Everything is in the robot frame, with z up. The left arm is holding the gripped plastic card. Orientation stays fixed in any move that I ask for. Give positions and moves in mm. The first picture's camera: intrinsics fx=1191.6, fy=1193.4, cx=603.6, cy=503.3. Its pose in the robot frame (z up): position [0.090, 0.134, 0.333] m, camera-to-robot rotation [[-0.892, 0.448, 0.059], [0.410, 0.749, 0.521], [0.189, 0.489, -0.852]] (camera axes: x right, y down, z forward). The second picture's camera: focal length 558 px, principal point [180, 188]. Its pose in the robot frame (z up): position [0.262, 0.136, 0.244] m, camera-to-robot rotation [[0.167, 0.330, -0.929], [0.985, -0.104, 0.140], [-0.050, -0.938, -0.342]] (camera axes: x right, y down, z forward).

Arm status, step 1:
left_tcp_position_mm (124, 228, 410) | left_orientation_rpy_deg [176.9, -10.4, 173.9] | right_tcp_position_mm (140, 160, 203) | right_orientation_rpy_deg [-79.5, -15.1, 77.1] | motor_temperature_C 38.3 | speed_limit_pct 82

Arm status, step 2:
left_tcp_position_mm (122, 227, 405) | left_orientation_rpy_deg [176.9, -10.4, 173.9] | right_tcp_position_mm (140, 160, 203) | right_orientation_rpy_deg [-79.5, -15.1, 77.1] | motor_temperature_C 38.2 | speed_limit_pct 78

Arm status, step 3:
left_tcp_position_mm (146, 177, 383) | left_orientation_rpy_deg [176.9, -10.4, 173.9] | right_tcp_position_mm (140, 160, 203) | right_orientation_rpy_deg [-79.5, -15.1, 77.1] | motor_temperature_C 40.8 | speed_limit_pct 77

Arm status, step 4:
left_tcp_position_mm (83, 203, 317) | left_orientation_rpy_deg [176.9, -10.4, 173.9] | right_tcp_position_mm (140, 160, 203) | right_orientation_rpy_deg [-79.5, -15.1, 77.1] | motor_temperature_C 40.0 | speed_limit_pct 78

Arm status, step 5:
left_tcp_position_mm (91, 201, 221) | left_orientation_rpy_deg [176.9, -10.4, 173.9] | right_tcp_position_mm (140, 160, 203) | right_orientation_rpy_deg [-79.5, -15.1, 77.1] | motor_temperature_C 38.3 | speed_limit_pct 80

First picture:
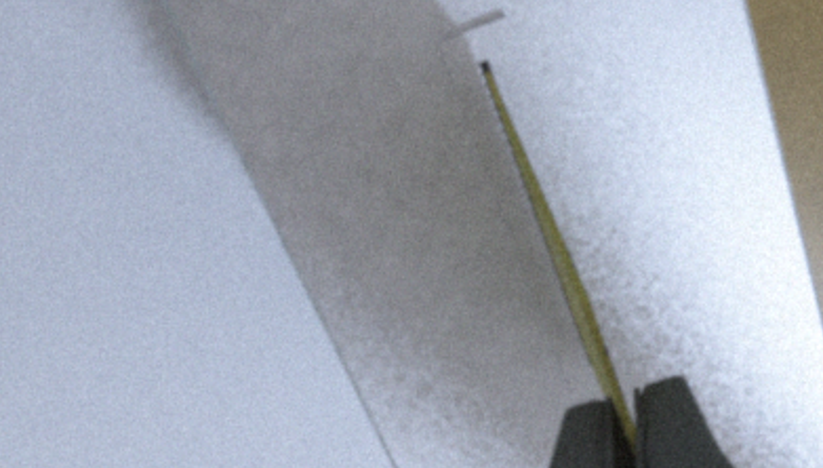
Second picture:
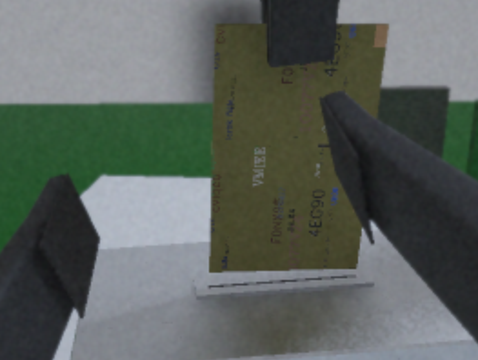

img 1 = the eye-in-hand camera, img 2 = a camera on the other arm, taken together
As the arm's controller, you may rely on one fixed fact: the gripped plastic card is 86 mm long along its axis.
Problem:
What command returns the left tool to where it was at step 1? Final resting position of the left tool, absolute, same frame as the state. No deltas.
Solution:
(124, 228, 410)
